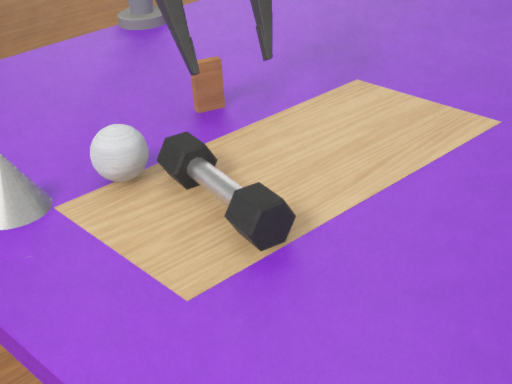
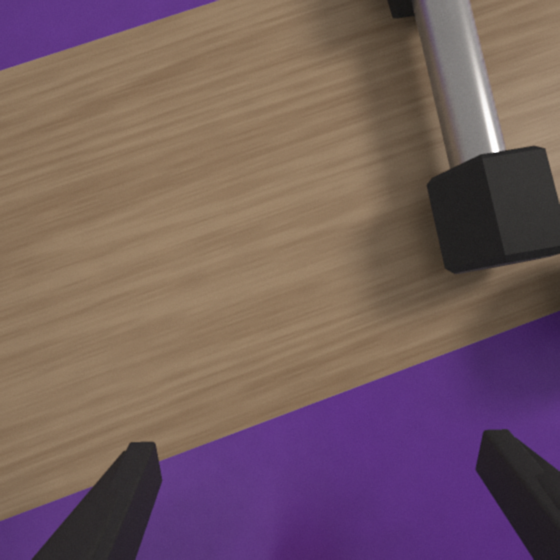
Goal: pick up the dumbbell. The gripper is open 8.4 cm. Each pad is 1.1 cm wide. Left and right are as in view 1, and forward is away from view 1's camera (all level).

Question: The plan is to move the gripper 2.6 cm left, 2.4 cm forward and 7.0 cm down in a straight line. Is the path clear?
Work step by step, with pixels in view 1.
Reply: Path of the gripper's tip: (232, 66) to (216, 115)
Height above the table: 8.6 cm to 1.6 cm
Nothing is in the way.
Answer: Yes.
